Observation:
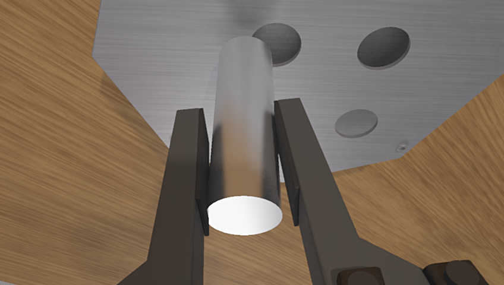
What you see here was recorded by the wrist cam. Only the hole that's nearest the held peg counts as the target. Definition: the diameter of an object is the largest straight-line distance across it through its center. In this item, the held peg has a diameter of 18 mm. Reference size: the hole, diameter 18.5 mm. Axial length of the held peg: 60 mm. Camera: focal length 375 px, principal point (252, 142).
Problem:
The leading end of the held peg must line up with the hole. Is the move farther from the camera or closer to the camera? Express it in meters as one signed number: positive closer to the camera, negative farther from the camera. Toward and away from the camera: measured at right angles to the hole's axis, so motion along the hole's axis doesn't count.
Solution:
-0.0010
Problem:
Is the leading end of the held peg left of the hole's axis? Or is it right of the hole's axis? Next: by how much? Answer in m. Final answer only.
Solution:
Left, 0.0105 m
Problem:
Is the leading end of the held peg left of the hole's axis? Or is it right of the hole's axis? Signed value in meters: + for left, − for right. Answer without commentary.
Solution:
0.0105
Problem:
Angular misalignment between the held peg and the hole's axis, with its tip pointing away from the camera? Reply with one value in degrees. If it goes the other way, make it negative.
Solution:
0
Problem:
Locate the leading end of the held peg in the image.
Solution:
(245, 59)
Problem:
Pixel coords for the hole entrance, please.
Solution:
(275, 46)
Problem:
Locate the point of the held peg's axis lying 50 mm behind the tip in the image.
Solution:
(244, 180)
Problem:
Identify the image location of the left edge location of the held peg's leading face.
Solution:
(219, 60)
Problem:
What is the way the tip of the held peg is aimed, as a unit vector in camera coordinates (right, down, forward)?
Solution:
[-0.01, -0.76, 0.65]
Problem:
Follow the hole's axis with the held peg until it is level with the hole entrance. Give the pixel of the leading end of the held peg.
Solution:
(245, 45)
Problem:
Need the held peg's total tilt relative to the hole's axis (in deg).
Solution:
0°
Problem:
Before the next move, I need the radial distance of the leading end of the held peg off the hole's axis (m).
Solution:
0.0105 m
